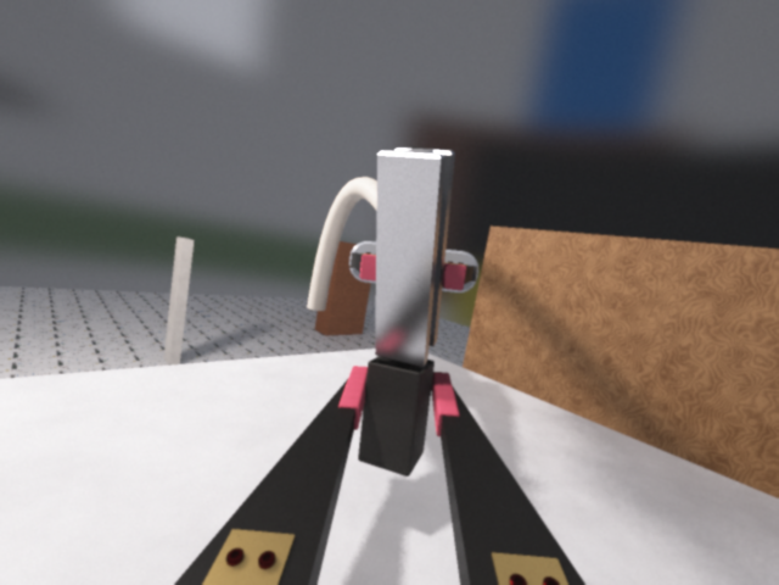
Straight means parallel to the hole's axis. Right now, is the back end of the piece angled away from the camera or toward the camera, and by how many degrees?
Toward the camera, 20.4 degrees
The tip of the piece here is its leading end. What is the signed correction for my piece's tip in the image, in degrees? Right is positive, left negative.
-3.0°
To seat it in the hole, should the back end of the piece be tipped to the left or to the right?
right
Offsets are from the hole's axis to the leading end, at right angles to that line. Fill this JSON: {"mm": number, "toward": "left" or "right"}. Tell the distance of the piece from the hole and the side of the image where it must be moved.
{"mm": 1.6, "toward": "left"}
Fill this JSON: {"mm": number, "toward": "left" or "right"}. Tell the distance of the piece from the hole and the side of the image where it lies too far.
{"mm": 1.6, "toward": "right"}
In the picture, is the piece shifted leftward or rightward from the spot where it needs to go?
It's shifted rightward.
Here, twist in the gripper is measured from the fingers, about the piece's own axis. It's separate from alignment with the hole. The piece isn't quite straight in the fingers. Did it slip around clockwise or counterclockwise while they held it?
It slipped around clockwise, 15.3 degrees.
